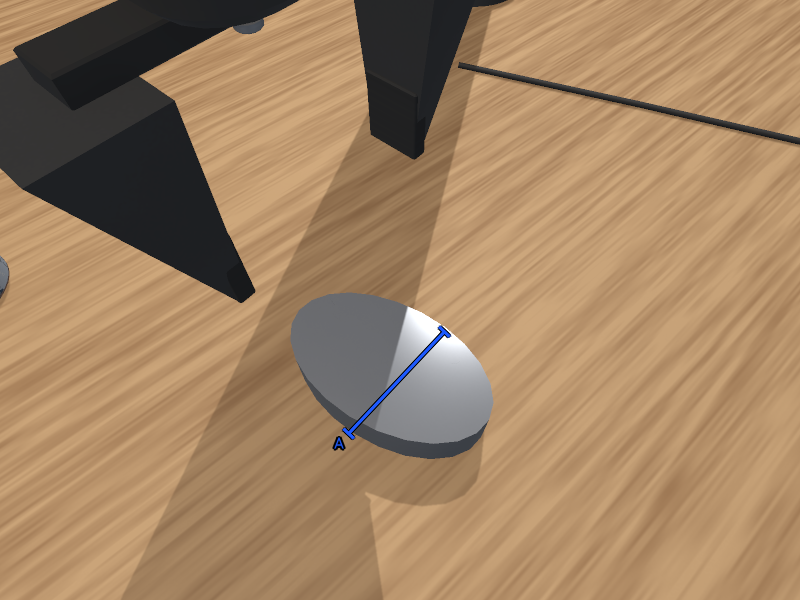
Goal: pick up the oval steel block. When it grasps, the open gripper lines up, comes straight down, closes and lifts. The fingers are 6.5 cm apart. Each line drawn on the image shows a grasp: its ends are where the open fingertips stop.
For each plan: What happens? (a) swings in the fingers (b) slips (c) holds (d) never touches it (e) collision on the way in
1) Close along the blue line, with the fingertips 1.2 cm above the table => c
